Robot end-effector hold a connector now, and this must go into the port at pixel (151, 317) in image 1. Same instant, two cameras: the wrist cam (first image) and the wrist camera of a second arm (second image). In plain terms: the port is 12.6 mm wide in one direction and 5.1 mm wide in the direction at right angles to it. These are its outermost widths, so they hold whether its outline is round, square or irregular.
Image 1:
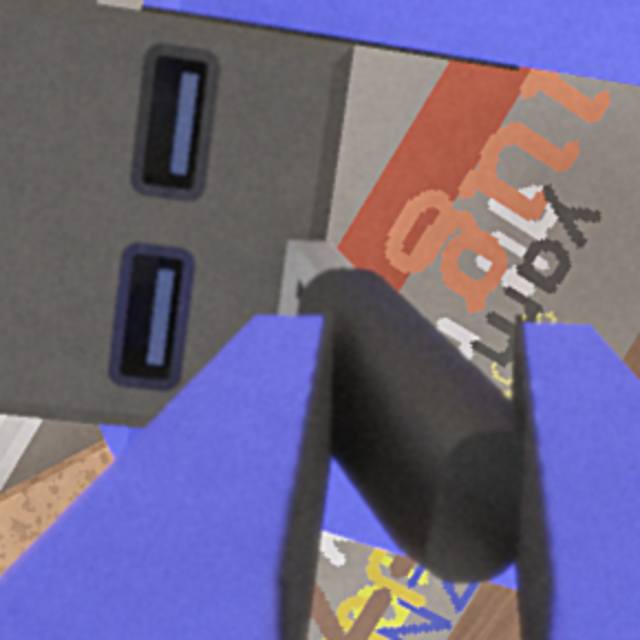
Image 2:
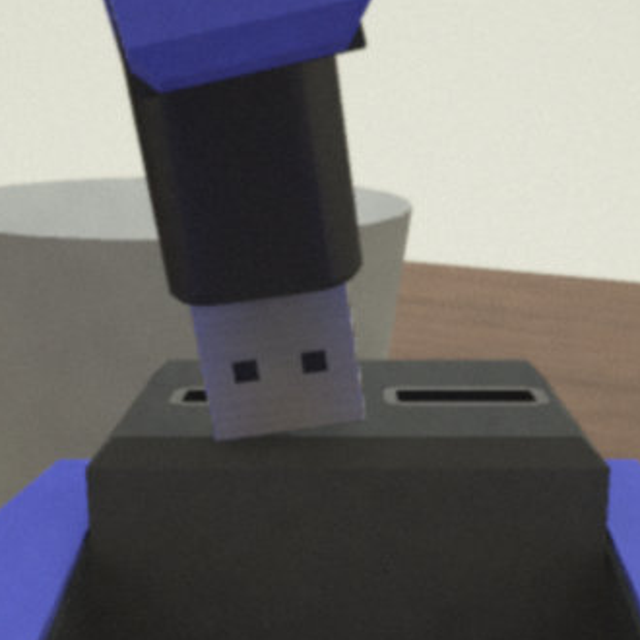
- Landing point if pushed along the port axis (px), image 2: [291, 435]
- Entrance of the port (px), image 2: [253, 396]
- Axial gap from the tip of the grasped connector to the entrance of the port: 1.3 mm
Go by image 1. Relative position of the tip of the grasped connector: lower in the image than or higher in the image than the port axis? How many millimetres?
Higher, 1.8 mm
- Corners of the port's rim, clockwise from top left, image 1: [132, 252], [185, 259], [169, 381], [118, 376]
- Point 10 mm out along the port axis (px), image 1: [151, 339]
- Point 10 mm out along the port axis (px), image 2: [250, 286]
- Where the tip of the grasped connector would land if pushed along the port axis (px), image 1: [300, 295]
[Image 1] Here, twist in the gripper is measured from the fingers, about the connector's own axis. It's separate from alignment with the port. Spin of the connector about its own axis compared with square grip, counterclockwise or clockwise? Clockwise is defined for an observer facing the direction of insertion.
Clockwise
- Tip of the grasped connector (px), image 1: [301, 297]
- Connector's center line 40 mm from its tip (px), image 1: [451, 472]
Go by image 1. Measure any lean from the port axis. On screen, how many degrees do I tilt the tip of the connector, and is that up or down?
9°, down
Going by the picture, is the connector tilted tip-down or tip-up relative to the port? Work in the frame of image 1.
tip-up
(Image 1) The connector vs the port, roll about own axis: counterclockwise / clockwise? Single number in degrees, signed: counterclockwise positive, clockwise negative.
2
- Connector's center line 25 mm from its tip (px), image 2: [238, 105]
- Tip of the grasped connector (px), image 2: [290, 420]
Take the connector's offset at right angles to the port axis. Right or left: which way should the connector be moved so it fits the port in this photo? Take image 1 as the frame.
left
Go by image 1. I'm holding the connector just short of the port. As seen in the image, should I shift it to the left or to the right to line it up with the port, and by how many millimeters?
To the left, 14.9 mm
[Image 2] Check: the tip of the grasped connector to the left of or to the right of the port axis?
Right
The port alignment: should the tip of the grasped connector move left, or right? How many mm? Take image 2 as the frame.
Left, 3.2 mm
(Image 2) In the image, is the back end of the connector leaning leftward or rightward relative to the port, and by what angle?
Leftward, 8°
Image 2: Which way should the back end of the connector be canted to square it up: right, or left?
It should be canted right.
